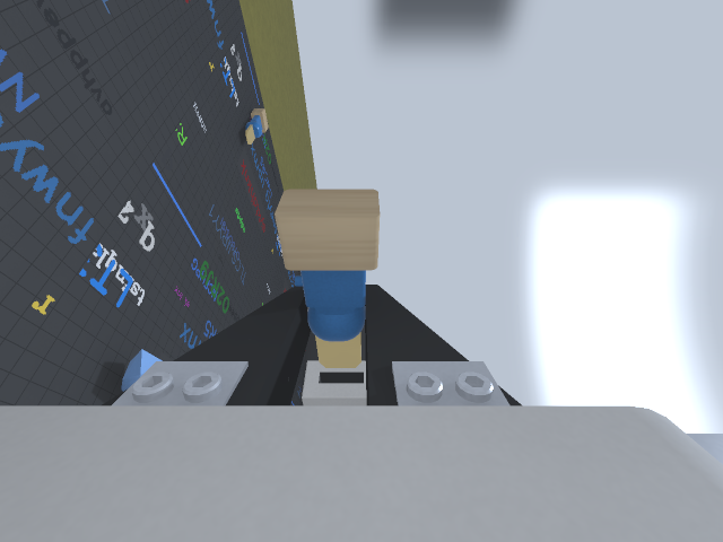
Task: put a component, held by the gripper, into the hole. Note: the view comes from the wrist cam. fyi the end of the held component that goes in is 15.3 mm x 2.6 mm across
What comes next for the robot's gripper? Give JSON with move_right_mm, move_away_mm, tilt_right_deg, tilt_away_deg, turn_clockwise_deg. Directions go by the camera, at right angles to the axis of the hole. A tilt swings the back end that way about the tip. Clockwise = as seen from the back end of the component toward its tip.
{"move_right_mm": 0.0, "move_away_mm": 0.0, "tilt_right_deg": 0, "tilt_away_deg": 0, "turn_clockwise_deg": 0}
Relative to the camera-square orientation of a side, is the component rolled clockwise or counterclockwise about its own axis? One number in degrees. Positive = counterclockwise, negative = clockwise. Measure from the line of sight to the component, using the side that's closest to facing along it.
-6
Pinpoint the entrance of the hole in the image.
(341, 377)
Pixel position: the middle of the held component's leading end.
(340, 365)
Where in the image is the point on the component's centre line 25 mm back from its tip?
(337, 321)
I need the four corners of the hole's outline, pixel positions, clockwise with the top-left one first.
(319, 372), (363, 372), (364, 383), (318, 383)
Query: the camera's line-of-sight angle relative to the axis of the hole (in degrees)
32
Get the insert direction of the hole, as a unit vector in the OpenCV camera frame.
[0.00, 0.77, 0.64]
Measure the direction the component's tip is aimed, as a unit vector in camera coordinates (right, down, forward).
[0.00, 0.77, 0.64]
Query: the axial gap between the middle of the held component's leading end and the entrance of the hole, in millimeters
8
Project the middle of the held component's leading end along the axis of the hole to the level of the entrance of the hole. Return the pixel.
(341, 377)
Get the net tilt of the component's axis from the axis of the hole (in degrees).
0
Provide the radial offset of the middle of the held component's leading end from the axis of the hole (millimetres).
0
